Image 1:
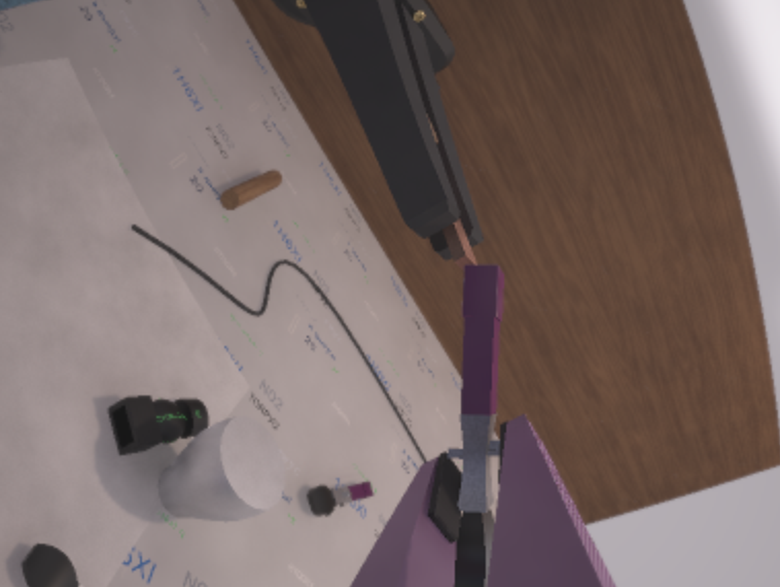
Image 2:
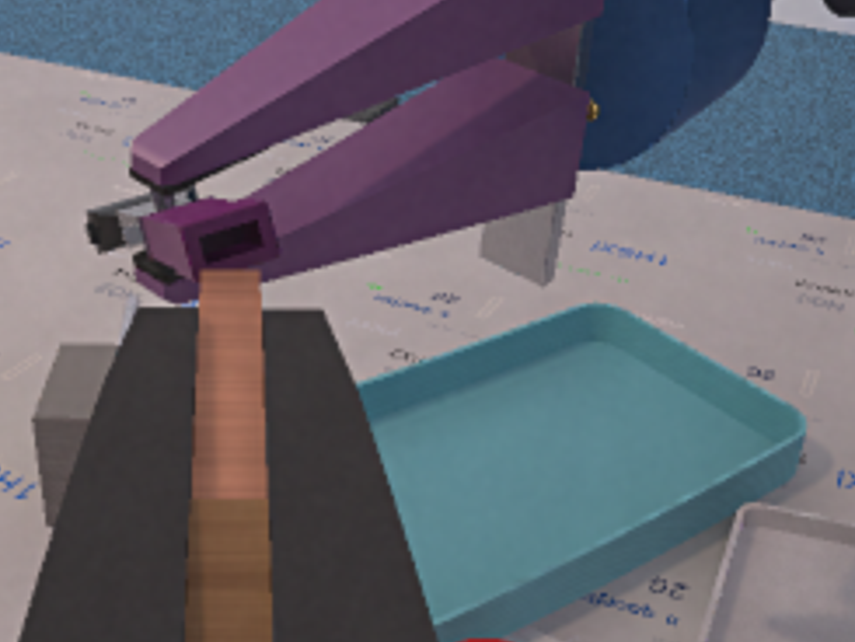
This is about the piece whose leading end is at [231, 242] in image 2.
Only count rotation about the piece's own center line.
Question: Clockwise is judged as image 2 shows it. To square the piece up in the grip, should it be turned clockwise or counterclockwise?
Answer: clockwise
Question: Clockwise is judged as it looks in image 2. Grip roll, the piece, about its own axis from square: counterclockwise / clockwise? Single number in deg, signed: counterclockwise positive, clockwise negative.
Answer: +9
